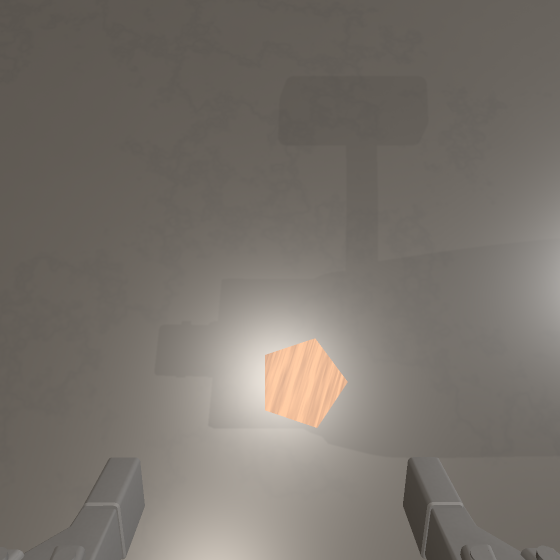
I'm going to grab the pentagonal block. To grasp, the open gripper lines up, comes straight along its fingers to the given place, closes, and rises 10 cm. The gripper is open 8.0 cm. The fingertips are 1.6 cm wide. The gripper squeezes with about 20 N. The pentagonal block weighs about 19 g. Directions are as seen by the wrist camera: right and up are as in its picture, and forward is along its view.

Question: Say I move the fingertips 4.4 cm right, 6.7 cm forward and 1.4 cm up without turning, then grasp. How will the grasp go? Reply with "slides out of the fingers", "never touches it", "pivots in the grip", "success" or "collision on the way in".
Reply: collision on the way in
